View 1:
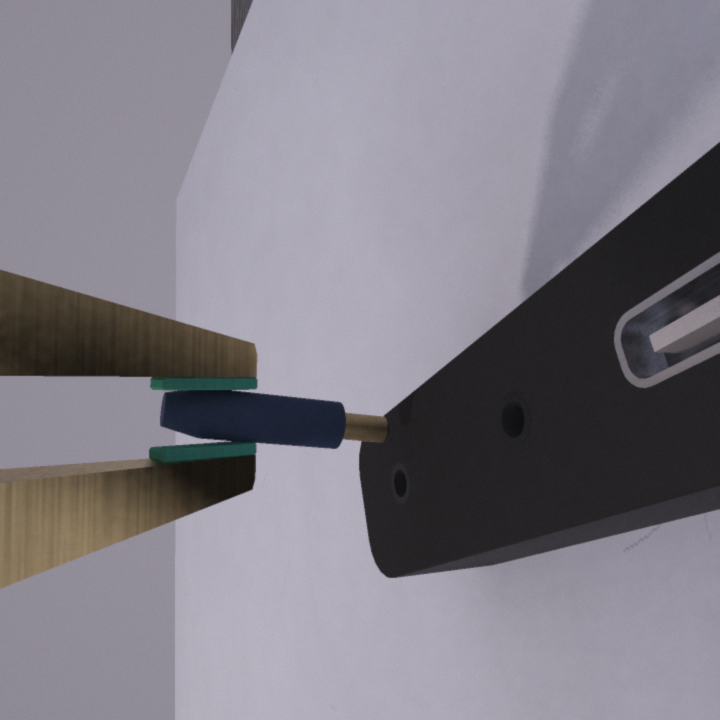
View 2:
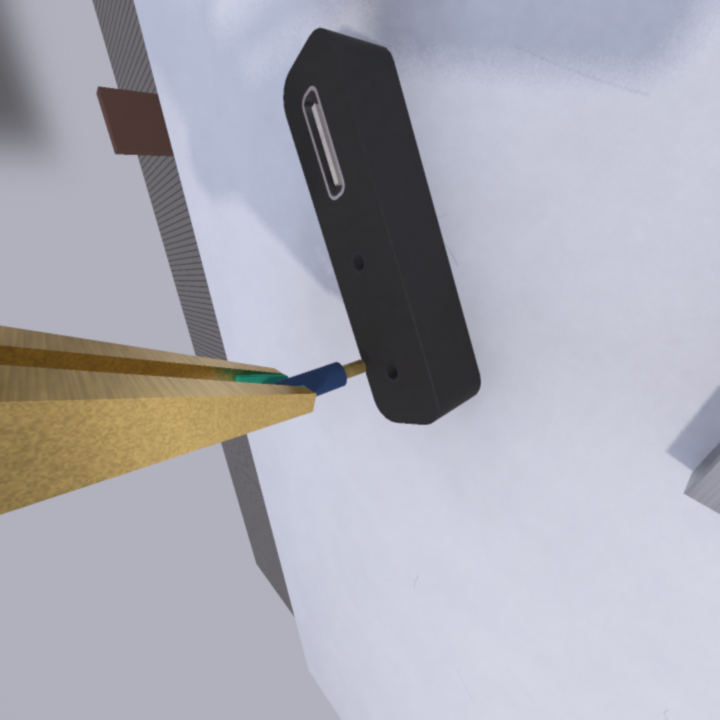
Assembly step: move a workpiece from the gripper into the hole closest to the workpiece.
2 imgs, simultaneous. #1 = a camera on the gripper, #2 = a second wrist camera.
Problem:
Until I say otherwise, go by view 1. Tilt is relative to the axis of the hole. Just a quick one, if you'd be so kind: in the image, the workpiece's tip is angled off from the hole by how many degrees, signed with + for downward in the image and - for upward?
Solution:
+6°
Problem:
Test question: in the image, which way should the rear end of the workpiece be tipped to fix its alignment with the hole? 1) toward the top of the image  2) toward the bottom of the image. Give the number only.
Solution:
2
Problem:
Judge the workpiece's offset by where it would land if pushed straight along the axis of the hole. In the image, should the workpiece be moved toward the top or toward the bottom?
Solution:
Bottom
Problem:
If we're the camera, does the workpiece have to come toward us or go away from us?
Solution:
away from us
